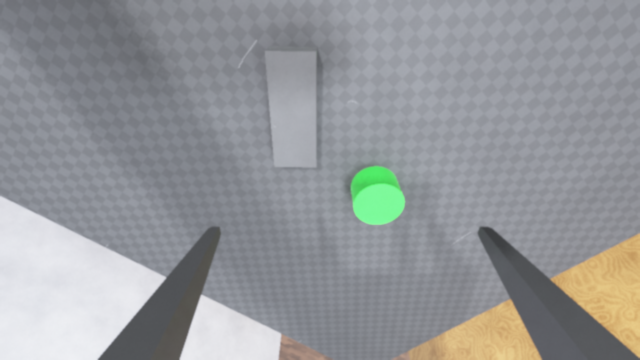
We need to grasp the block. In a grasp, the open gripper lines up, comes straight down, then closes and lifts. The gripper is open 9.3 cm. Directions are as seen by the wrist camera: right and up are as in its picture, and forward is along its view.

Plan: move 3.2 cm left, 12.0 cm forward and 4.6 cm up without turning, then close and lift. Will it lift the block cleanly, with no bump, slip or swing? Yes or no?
No

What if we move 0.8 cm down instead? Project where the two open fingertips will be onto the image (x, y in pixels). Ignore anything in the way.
[220, 251] and [478, 251]

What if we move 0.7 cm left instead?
[200, 229] and [458, 229]

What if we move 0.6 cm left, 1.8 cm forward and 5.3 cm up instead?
[221, 96] and [443, 95]

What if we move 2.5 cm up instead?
[220, 159] and [478, 159]

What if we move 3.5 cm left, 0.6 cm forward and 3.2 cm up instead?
[132, 144] and [377, 143]

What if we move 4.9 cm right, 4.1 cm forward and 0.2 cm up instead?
[346, 212] and [534, 212]

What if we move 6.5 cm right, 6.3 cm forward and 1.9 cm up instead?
[372, 178] and [537, 178]

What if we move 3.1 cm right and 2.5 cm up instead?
[307, 160] and [565, 160]
